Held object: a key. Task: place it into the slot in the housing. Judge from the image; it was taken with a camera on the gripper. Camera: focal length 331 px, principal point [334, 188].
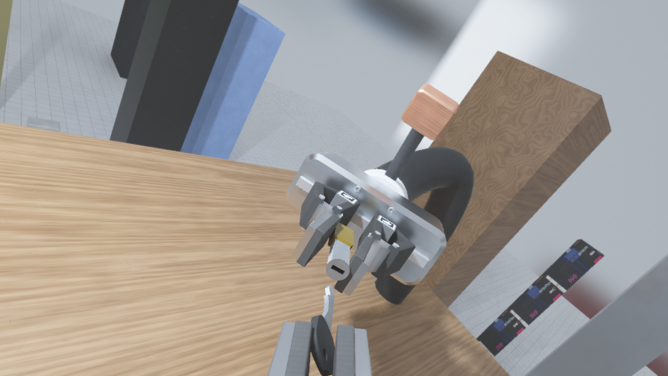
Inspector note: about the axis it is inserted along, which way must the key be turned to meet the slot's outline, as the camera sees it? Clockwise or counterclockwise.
counterclockwise

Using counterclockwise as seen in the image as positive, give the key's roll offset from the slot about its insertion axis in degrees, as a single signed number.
-40

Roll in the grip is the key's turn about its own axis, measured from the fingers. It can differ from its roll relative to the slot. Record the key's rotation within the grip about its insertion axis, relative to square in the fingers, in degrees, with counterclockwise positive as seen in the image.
+25°

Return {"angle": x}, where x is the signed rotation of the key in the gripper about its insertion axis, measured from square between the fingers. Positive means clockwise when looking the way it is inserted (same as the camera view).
{"angle": -25}

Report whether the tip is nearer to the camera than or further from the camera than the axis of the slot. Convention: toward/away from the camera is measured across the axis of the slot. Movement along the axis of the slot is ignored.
Nearer

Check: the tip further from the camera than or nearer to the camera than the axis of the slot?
Nearer

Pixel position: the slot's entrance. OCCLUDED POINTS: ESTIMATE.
[337, 269]

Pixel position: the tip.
[330, 287]

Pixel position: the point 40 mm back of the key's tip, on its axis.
[322, 346]

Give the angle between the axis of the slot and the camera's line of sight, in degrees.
28°

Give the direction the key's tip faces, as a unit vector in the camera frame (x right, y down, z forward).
[0.06, -0.25, 0.97]

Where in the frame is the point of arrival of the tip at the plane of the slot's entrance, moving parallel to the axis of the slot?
[333, 264]
